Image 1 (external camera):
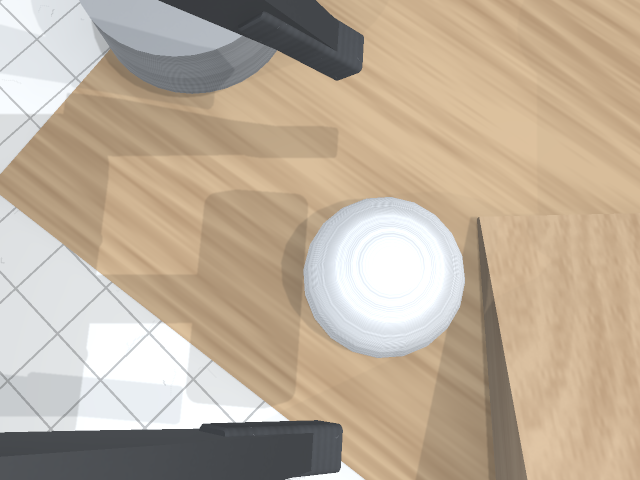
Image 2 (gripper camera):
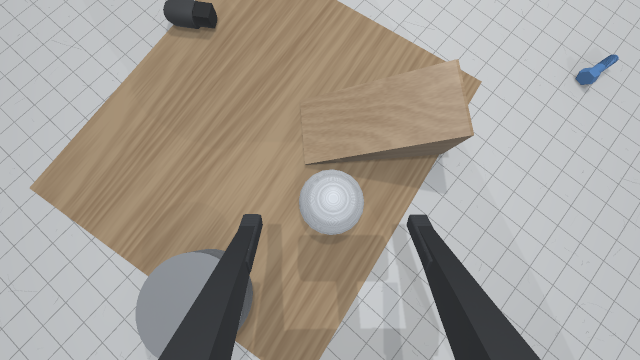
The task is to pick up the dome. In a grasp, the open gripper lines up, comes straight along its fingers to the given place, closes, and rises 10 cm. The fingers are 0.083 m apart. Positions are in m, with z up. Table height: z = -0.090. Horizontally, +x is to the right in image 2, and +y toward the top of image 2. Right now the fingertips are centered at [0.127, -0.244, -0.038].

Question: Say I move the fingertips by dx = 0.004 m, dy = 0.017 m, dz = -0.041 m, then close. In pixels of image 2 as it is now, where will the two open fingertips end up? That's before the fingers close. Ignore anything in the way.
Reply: [281, 197] and [392, 197]

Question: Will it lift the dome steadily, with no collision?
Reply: Yes.
